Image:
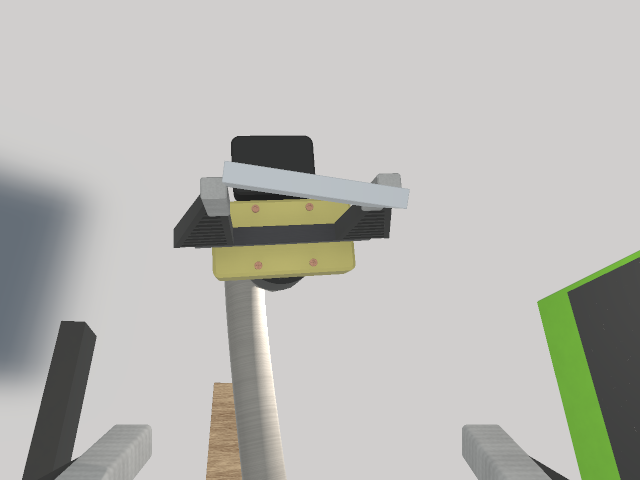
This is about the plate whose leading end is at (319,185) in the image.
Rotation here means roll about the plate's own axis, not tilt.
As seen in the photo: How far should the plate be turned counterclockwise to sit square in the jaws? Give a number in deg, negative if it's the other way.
10
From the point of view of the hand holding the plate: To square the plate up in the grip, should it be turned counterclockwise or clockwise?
clockwise
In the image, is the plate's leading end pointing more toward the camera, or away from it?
toward
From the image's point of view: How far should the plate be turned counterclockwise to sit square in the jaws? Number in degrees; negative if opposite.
10
